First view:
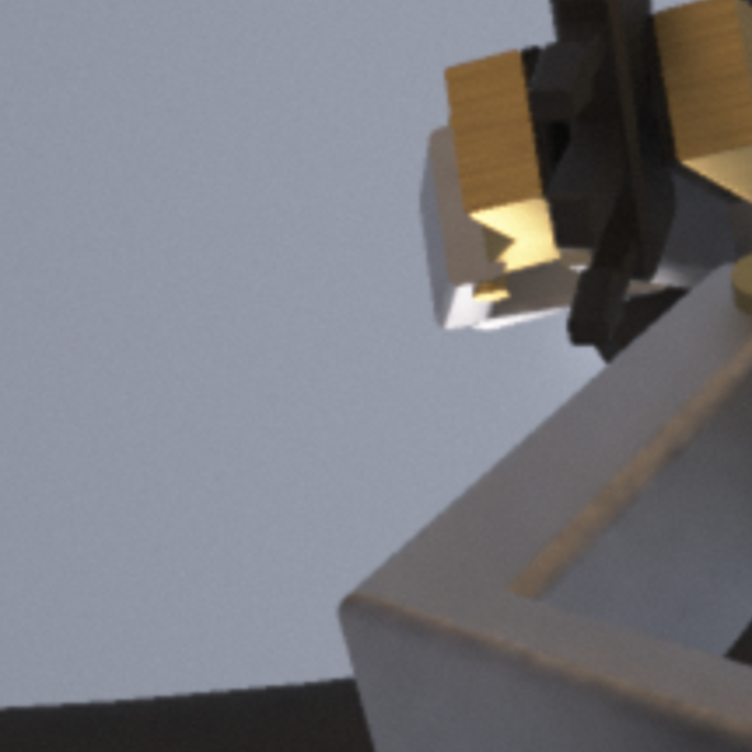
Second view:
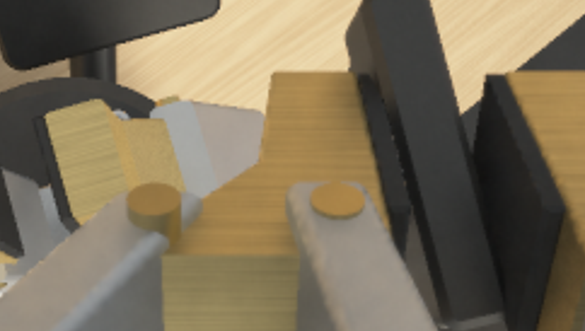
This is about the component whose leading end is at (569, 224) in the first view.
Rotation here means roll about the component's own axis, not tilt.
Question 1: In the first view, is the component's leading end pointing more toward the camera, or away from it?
toward
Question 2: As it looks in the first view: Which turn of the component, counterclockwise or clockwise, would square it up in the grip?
counterclockwise
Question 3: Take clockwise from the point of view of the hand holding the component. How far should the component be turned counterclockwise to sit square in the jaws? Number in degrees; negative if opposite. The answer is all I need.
-14
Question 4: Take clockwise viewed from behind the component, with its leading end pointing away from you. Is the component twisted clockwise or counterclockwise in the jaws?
counterclockwise
